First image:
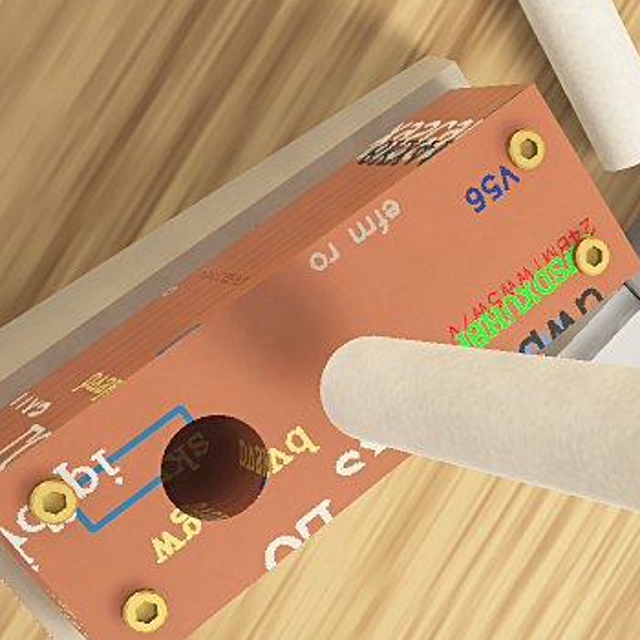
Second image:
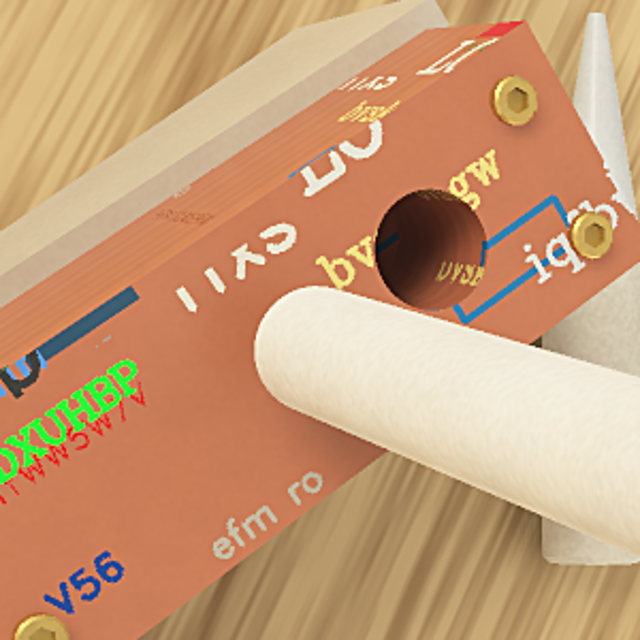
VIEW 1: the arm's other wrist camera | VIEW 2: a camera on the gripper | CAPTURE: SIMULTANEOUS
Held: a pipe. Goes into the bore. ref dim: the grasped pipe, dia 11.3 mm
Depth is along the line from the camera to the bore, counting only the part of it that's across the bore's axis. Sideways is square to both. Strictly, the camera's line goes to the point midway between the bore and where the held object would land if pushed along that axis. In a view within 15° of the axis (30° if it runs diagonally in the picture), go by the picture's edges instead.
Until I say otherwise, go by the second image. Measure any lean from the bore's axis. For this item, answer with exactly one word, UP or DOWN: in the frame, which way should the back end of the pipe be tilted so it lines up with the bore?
UP
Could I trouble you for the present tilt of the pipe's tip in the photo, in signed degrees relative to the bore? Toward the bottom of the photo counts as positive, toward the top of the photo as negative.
-2.4°
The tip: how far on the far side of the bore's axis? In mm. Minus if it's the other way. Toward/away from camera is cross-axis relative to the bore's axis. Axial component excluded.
-13
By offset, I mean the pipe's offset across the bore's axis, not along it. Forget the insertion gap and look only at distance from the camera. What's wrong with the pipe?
Too close to the camera.
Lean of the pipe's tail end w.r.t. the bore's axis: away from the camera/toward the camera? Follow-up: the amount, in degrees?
away, 1.2°
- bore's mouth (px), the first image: (215, 468)
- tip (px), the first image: (371, 388)
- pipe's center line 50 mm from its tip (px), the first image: (588, 429)
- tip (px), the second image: (317, 349)
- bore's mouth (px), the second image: (432, 250)
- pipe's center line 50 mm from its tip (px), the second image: (590, 447)
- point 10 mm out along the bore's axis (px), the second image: (477, 255)
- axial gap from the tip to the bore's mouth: 8 mm
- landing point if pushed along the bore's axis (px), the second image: (284, 341)
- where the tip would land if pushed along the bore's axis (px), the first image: (343, 380)
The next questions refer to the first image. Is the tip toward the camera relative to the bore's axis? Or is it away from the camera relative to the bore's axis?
away
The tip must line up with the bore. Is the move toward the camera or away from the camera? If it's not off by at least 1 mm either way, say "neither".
toward
